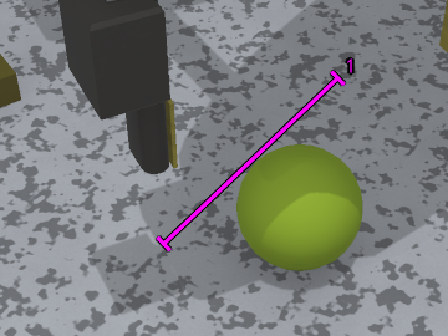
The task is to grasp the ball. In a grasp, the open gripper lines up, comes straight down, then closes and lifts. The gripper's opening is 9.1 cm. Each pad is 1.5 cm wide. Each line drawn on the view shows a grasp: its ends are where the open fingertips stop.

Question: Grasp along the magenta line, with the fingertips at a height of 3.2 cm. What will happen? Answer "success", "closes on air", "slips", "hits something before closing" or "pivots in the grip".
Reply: slips
